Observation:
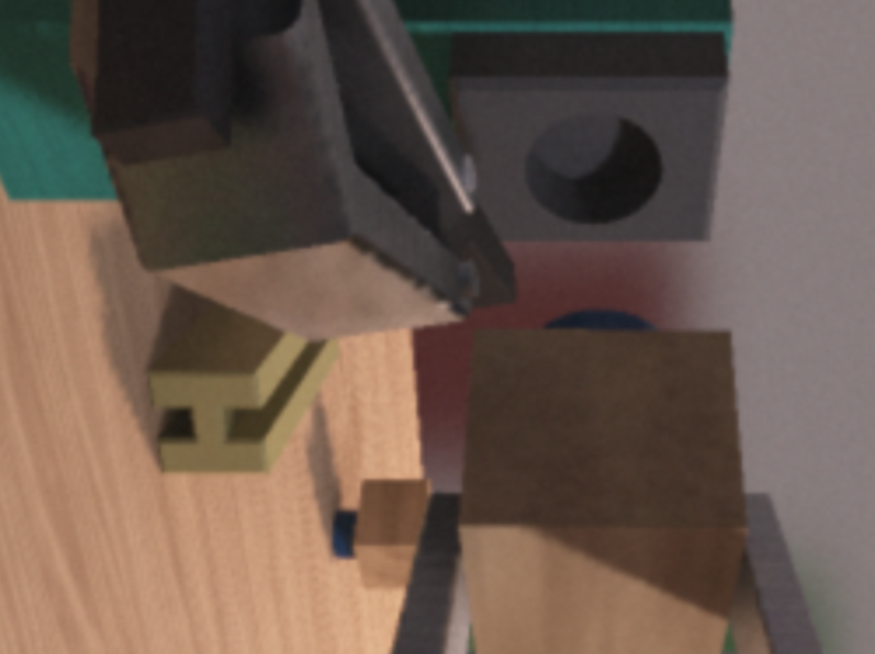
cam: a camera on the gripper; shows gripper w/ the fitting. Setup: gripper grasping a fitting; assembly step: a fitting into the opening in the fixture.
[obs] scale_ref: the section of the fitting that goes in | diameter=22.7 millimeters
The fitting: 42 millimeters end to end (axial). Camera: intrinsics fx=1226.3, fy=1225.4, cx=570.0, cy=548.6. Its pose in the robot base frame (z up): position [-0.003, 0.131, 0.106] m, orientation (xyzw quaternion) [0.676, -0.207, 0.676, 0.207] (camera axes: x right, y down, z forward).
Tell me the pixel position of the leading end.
(599, 361)

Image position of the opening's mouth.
(593, 171)

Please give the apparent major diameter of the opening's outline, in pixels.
137 px

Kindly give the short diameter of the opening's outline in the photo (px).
111 px

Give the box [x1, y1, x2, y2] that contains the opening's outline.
[525, 113, 662, 224]

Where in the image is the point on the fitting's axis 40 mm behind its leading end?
(599, 597)

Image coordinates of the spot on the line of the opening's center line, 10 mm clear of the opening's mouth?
(594, 211)

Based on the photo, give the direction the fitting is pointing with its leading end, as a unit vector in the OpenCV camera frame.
[0.01, -0.83, 0.55]

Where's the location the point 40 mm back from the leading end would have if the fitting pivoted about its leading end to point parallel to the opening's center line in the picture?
(603, 597)

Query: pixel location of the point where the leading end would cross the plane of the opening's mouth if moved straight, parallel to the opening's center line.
(595, 147)

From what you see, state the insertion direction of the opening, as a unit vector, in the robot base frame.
[0.93, 0.38, 0.00]

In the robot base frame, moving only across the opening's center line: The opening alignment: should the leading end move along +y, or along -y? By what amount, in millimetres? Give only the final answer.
-y, 4.5 mm

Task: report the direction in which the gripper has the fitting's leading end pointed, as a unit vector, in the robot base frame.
[0.93, 0.38, 0.01]

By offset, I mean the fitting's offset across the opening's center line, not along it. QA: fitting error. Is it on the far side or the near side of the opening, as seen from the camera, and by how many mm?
Near side, 4.9 mm

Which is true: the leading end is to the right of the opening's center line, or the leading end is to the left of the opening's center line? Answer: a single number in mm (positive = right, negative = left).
0.4
